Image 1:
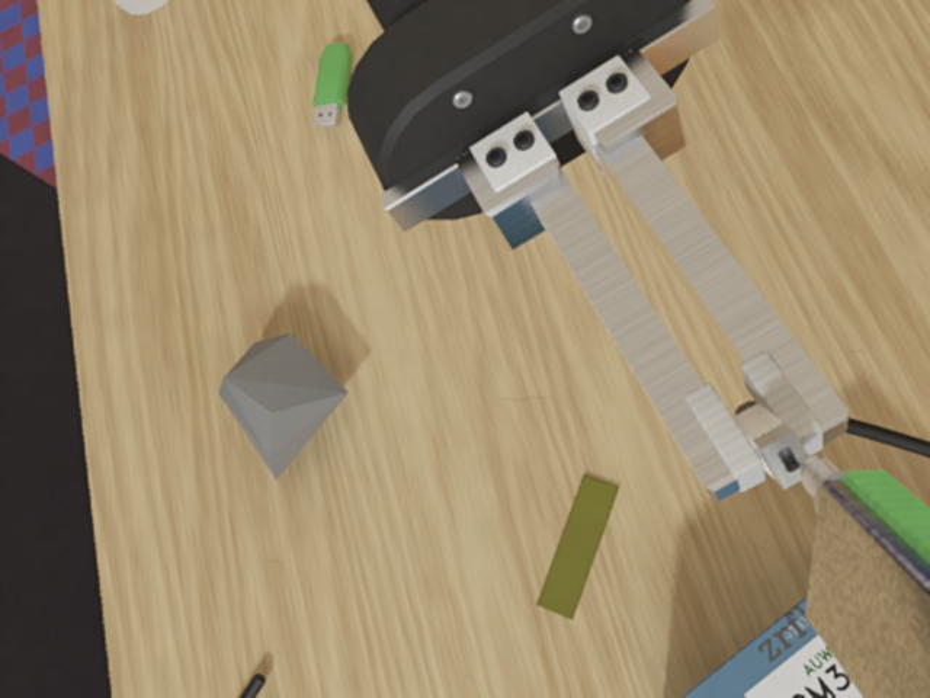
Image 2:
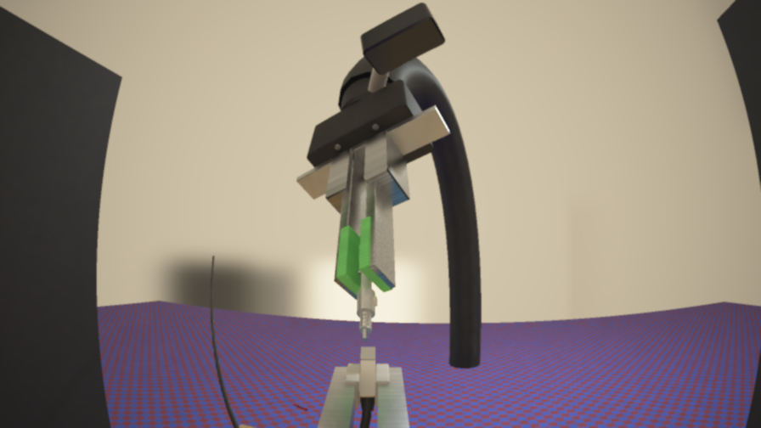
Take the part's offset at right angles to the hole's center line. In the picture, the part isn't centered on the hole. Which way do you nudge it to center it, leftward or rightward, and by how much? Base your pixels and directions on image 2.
Rightward, 1.6 mm
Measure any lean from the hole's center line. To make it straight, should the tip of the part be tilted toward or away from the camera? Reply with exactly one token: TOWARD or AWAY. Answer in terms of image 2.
AWAY
